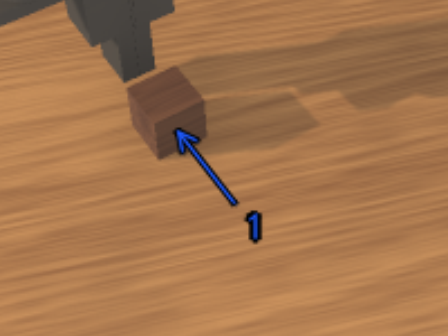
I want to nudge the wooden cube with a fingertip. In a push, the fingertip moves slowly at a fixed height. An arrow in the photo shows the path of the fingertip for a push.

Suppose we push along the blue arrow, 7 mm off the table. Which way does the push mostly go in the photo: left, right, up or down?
up

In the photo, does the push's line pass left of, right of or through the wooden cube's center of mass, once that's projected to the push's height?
Through it

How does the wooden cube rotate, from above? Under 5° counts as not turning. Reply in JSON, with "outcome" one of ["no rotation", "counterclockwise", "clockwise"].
{"outcome": "no rotation"}
